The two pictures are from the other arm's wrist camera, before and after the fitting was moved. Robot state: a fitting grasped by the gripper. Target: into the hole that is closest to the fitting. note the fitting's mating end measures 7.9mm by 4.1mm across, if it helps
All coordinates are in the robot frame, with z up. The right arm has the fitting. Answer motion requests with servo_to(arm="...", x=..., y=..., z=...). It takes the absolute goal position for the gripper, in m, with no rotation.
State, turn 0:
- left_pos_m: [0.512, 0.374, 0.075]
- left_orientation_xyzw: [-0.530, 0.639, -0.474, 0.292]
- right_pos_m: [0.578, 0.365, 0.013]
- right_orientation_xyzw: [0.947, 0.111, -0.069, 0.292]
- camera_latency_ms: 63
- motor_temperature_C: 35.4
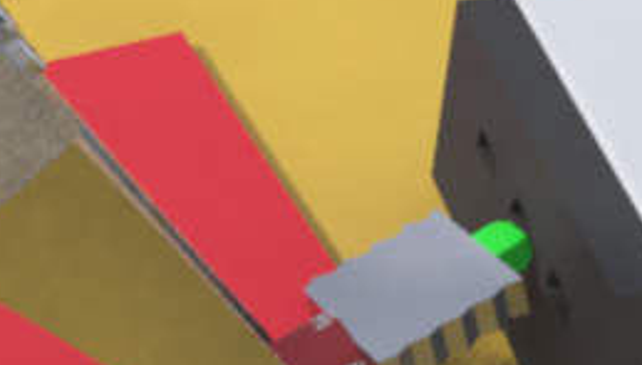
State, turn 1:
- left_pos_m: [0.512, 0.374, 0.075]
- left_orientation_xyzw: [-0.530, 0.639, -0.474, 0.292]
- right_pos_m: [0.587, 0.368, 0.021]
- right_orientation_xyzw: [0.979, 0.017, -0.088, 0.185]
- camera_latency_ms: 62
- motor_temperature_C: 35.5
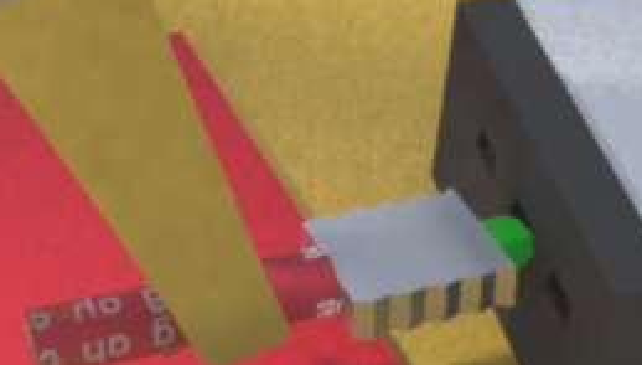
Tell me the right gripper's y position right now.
0.368

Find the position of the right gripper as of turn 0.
[0.578, 0.365, 0.013]
